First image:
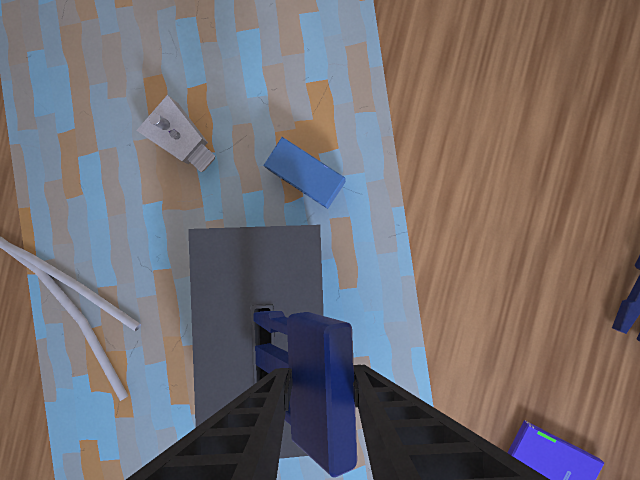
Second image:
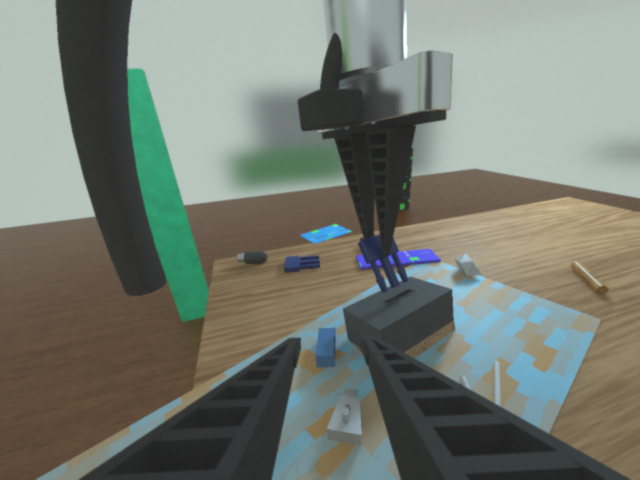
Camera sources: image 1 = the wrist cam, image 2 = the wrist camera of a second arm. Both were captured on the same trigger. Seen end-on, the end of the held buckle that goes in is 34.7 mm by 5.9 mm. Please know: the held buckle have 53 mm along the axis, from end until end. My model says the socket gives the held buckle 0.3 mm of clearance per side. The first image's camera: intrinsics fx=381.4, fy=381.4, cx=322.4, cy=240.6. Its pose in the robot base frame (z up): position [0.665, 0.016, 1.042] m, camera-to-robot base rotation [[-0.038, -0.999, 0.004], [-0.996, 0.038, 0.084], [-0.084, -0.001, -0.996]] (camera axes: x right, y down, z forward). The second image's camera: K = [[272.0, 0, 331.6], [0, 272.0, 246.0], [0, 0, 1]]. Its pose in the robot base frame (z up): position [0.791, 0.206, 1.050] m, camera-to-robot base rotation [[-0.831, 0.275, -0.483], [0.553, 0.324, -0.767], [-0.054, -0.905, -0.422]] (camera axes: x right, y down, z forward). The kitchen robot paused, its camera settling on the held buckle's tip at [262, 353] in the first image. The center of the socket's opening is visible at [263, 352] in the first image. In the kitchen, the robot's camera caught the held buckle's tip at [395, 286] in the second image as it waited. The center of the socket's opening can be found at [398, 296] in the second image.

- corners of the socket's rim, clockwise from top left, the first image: [253, 308], [270, 307], [273, 395], [257, 396]
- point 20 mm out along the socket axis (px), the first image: [261, 368]
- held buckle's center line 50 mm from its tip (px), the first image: [337, 396]
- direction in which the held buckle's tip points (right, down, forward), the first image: [-0.53, 0.03, 0.85]
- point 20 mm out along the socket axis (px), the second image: [396, 277]
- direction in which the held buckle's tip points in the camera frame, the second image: [0.38, 0.92, -0.12]
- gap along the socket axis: 11.1 mm
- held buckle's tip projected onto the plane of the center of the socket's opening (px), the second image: [396, 297]
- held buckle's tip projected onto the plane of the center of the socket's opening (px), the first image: [263, 345]

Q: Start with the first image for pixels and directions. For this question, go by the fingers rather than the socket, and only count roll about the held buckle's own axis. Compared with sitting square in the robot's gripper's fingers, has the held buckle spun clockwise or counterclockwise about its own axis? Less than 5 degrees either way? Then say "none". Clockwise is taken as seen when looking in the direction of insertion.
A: none

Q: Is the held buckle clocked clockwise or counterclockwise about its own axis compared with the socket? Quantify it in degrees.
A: 0.0 degrees

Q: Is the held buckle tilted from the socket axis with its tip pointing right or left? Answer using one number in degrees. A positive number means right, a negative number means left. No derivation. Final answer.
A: -24.9

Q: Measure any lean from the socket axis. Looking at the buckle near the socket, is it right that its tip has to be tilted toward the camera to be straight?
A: Yes

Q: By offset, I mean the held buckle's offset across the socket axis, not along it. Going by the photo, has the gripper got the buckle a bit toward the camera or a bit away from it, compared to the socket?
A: A bit toward the camera, 2.6 mm.

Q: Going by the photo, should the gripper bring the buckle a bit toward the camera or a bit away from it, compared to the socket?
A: A bit away from the camera, 2.6 mm.

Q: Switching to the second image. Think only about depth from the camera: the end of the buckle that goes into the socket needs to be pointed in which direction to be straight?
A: Away from the camera

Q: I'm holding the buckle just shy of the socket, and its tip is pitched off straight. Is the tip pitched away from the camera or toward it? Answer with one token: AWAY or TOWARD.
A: TOWARD
